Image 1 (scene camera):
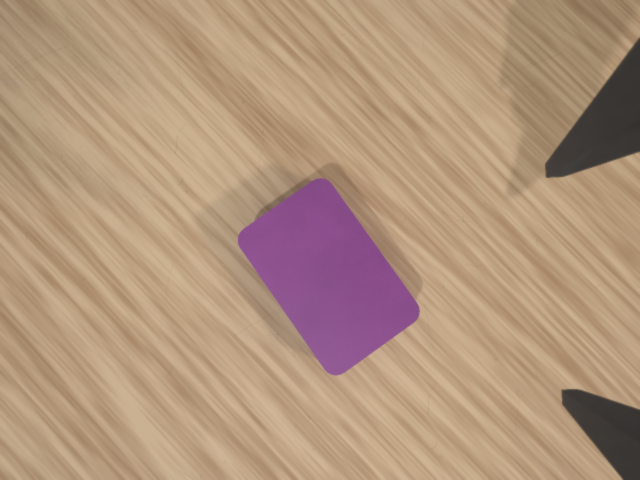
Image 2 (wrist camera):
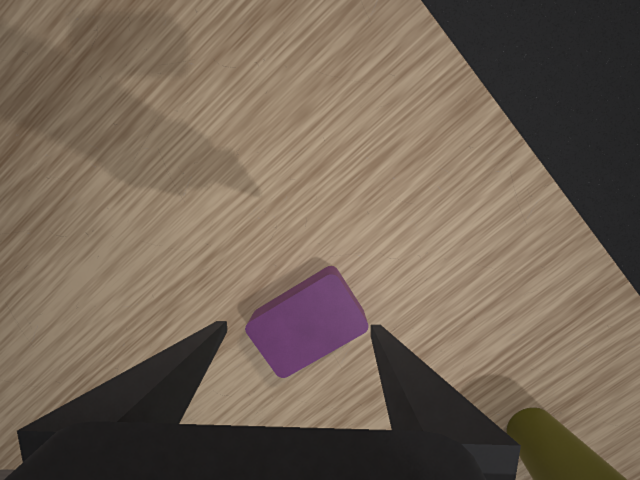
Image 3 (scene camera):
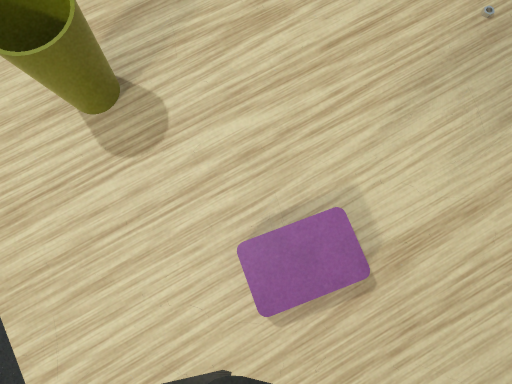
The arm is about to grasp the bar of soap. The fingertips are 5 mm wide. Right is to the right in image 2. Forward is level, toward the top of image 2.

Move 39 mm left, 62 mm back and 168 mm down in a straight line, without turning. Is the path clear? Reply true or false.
false
